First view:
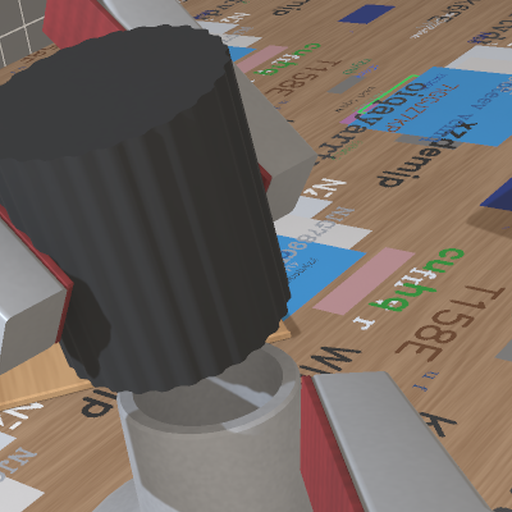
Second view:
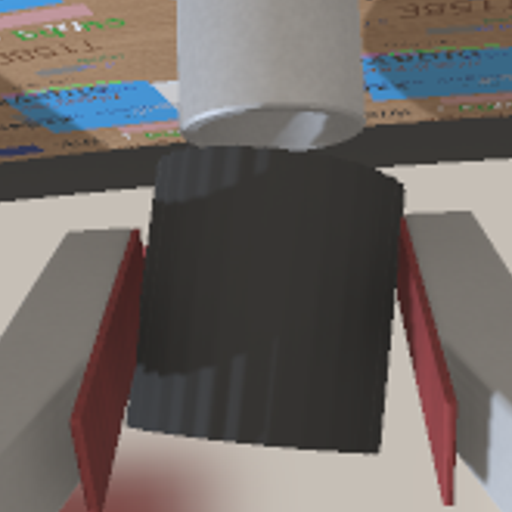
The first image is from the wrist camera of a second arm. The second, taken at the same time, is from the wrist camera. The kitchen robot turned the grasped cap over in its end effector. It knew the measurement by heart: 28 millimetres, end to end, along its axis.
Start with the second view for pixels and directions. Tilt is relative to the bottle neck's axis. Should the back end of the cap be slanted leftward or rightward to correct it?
It should be slanted rightward.
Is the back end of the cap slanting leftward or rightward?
It slants leftward.
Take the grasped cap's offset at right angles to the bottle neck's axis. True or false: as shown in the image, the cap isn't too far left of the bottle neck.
True
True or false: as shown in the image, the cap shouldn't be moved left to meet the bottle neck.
False
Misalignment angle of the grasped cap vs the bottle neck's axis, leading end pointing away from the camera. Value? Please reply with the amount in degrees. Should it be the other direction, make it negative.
1
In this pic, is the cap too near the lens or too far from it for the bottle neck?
Too near
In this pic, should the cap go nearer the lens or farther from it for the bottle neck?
Farther
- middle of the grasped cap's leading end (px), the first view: (175, 316)
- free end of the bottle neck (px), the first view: (207, 382)
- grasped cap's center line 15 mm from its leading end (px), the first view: (136, 201)
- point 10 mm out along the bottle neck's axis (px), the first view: (194, 304)
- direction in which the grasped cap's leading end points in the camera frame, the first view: [0.26, 0.70, 0.66]
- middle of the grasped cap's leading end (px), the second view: (281, 178)
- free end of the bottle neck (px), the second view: (272, 131)
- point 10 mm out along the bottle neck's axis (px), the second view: (276, 219)
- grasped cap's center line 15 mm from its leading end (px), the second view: (265, 318)
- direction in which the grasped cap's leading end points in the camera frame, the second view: [0.10, -0.99, 0.10]
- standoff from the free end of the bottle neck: 7 mm
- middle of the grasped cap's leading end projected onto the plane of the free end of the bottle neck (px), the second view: (279, 120)
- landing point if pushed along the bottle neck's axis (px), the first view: (184, 365)
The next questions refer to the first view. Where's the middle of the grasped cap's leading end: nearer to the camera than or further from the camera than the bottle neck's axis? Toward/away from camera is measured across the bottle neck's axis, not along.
further
